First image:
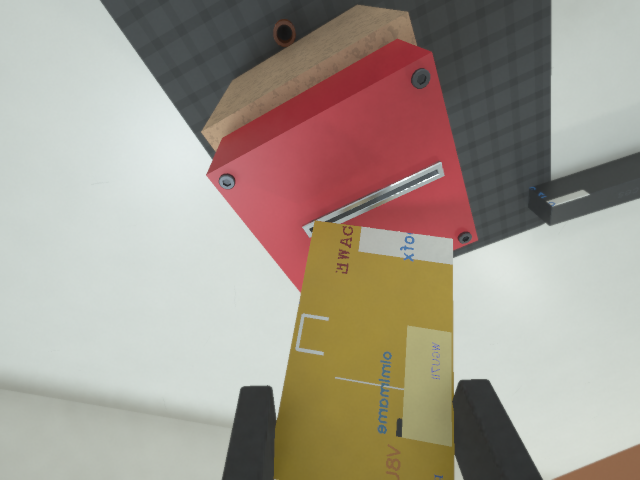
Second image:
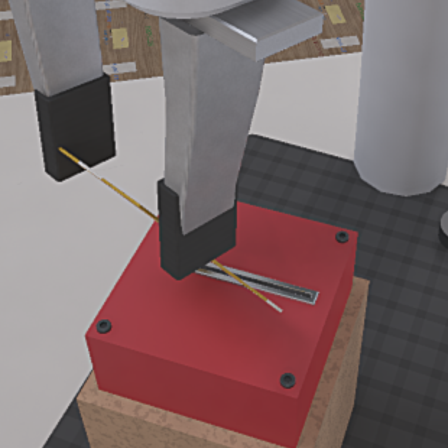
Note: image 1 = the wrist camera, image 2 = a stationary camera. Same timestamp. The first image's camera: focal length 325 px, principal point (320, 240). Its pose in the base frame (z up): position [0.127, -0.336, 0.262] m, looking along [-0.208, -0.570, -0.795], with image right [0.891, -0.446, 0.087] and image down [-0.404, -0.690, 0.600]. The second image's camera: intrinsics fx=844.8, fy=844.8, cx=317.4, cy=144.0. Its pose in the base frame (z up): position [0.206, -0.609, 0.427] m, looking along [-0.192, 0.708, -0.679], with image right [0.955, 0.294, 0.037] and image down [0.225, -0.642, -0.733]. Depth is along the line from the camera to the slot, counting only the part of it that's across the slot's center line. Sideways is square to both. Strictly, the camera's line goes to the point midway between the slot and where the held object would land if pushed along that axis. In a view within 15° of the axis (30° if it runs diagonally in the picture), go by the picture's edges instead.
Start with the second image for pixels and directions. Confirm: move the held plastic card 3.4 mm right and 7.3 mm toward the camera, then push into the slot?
No. That move goes the wrong way. Swing the held plastic card's back end 31 degrees right and 9 degrees away from the camera, pivoting on its tip. Roll it 27 degrees counterclockwise, as seen from its back end. Move the held plastic card 3.4 mm right and 7.3 mm away from the camera. Then push it straight in.
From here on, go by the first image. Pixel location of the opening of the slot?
(371, 202)
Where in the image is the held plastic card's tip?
(382, 229)
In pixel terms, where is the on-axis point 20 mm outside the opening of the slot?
(383, 231)
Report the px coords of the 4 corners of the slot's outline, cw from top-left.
(309, 229), (436, 169), (438, 174), (311, 232)
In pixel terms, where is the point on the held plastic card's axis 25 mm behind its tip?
(376, 290)
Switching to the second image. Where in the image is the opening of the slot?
(246, 278)
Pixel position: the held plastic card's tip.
(237, 279)
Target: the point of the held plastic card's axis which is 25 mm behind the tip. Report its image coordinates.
(202, 253)
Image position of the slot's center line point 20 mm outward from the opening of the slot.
(245, 246)
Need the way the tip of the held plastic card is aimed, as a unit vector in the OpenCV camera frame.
[0.47, 0.51, 0.72]
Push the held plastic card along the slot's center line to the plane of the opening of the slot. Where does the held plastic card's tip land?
(238, 293)
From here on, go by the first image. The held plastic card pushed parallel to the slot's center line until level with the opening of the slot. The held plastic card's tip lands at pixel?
(377, 217)
